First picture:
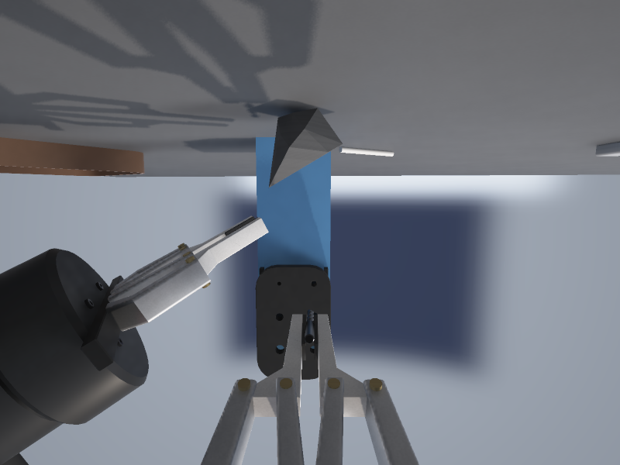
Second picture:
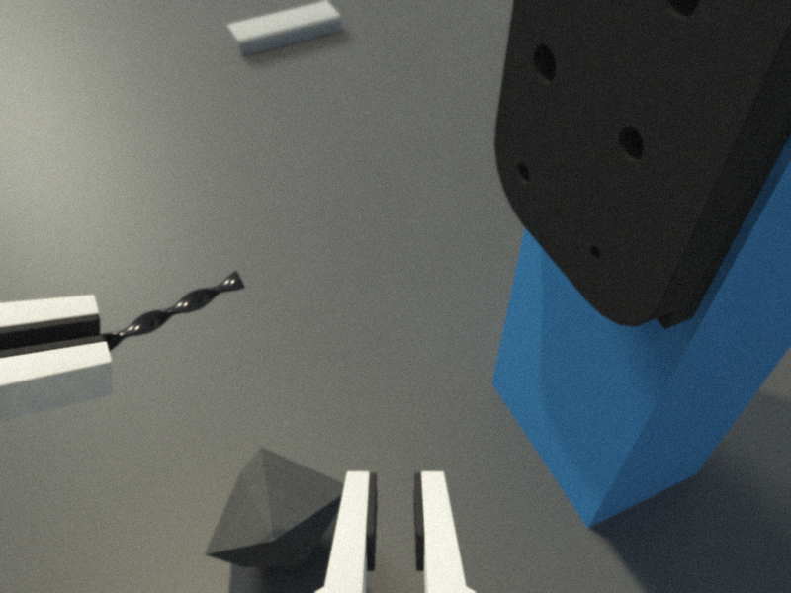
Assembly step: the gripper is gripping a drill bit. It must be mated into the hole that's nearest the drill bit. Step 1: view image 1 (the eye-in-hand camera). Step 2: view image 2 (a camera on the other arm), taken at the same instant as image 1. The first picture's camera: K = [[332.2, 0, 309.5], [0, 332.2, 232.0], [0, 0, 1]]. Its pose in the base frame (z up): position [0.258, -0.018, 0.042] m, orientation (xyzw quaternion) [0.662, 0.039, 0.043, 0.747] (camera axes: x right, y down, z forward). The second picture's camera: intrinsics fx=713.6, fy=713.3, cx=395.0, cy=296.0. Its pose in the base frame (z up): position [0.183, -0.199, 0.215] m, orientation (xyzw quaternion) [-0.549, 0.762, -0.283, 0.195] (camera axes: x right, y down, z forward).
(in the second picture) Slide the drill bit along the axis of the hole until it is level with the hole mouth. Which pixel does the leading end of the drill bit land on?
[528, 185]
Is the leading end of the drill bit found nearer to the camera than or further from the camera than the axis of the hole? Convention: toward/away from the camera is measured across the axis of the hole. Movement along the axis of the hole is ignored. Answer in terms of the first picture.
Nearer
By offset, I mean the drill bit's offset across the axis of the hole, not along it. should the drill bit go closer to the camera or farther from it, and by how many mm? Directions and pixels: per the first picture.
farther from the camera, 2 mm
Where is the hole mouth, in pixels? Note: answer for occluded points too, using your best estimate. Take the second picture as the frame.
[523, 172]
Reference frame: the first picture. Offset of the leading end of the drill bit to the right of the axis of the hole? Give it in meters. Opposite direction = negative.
-0.003
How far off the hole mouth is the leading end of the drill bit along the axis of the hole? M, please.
0.066 m
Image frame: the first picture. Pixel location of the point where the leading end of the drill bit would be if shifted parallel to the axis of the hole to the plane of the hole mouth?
[310, 281]
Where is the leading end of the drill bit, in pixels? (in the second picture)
[241, 279]
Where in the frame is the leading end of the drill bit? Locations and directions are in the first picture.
[310, 311]
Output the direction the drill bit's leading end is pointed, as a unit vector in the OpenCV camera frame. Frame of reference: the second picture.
[0.89, -0.44, 0.15]
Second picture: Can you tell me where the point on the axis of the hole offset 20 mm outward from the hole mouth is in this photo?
[443, 198]
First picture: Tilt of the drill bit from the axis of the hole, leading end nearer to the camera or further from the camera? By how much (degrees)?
Further, 10 deg
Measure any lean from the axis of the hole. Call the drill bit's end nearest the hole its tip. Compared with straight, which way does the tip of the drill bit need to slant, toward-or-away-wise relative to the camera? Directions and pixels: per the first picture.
Toward the camera
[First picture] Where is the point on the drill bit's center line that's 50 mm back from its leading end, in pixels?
[309, 333]
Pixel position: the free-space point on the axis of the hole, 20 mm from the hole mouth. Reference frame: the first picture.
[314, 291]
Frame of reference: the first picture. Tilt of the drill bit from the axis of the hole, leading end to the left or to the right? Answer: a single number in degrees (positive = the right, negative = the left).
0
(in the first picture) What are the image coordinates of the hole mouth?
[313, 283]
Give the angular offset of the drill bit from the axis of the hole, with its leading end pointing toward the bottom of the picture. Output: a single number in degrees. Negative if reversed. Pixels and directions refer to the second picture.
-7
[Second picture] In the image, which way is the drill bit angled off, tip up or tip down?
Tip up
